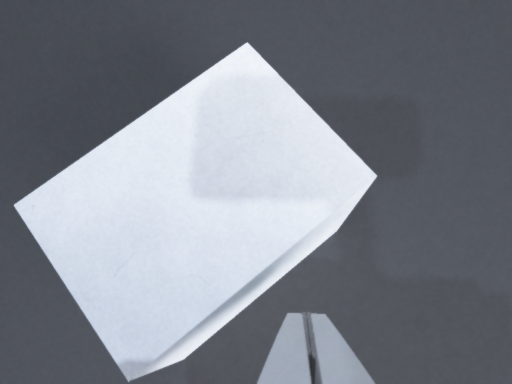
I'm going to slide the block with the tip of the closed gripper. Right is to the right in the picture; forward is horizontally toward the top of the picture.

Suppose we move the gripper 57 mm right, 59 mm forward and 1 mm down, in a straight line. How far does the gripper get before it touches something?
All the way

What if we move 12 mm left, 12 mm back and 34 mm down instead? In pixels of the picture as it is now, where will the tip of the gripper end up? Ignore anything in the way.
[261, 367]

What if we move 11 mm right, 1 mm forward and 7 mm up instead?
[350, 328]

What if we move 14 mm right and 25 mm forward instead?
[352, 237]
